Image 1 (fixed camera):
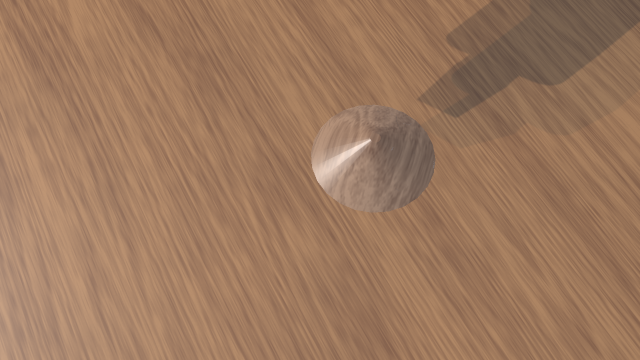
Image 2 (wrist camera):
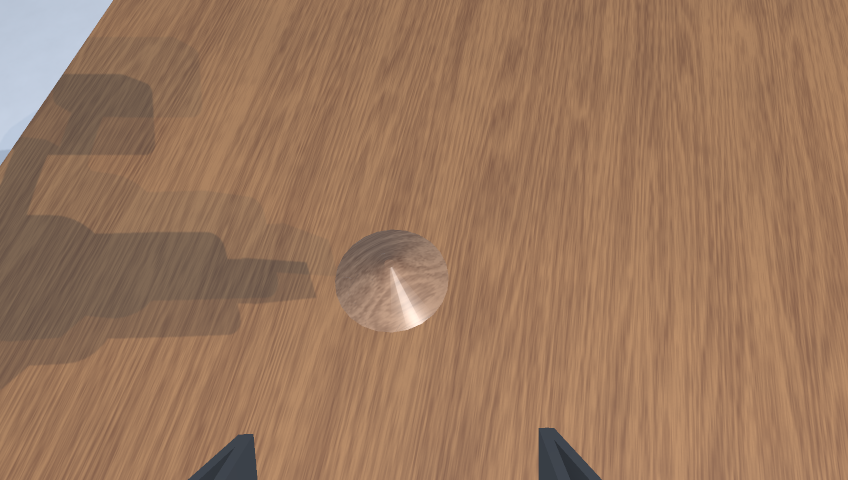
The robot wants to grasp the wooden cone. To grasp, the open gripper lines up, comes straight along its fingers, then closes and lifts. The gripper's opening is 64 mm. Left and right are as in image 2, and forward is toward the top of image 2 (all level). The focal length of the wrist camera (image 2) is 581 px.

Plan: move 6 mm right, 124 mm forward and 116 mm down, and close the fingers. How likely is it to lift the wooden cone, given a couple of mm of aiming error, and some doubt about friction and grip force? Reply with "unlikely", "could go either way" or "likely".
unlikely
